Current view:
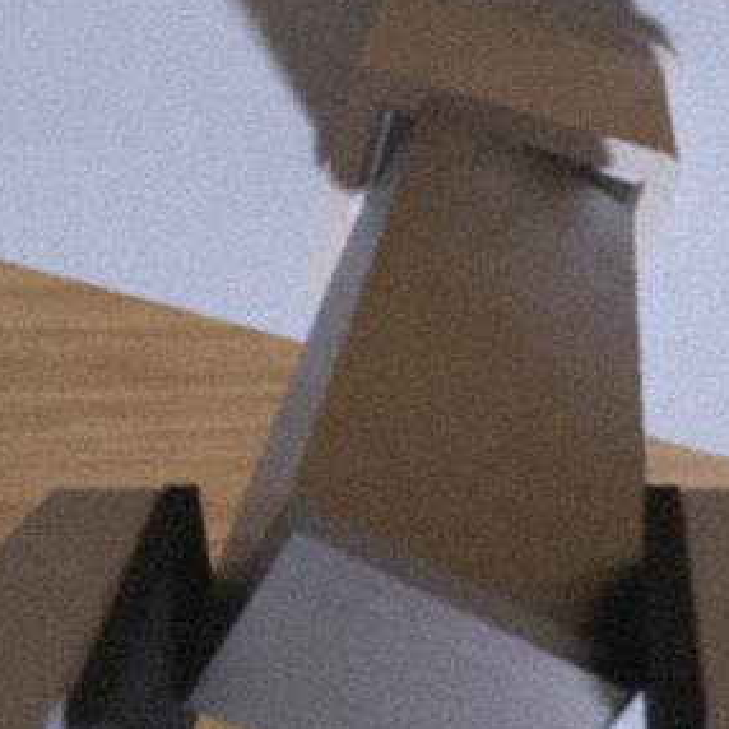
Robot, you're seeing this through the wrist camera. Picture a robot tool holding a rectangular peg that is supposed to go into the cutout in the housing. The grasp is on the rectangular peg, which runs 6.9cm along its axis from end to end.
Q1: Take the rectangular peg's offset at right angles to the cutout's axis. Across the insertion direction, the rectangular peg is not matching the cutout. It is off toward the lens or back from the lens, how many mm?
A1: Toward the lens, 2.9 mm.

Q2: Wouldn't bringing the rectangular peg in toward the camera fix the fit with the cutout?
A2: No

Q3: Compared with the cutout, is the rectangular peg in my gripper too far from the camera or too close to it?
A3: It's too close to the camera.

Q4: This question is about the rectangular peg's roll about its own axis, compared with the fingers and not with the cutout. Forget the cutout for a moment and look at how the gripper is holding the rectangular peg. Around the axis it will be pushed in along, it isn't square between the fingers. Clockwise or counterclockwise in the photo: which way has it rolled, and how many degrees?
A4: clockwise, 31 degrees

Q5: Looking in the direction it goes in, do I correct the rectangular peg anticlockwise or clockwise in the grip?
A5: anticlockwise

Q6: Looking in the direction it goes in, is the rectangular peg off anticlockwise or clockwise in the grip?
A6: clockwise

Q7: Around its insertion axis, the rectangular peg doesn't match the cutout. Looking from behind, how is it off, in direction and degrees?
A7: Clockwise by 14°
